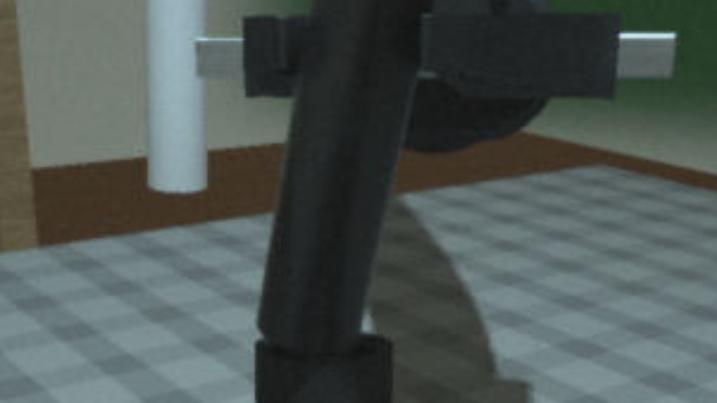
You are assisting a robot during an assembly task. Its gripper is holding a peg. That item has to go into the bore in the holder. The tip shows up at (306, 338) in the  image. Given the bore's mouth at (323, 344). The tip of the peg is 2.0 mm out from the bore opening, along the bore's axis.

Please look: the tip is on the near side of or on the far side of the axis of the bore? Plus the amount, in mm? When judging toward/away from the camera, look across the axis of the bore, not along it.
near side, 4 mm

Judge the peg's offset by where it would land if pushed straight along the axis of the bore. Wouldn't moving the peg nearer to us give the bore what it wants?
No

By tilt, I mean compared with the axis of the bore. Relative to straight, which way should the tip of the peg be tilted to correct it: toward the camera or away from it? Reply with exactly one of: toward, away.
toward
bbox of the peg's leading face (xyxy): [263, 319, 348, 358]
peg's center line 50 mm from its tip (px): (368, 20)
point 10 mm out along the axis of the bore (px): (323, 285)
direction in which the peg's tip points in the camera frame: [-0.18, 0.86, 0.48]
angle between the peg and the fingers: 98 deg
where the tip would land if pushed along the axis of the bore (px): (306, 350)
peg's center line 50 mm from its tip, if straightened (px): (304, 11)
